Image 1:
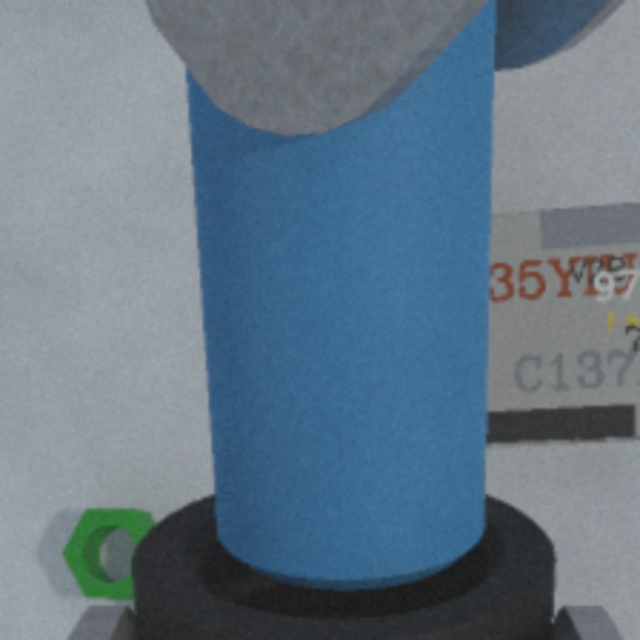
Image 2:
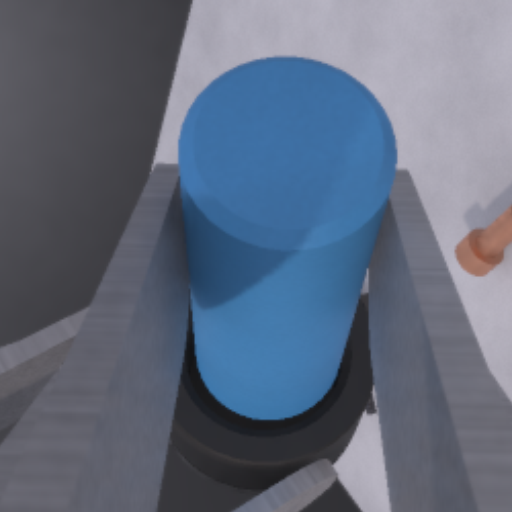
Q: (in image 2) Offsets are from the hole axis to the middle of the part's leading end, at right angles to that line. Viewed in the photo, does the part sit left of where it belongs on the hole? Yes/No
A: No
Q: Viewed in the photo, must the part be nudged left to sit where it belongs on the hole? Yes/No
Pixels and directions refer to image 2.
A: Yes
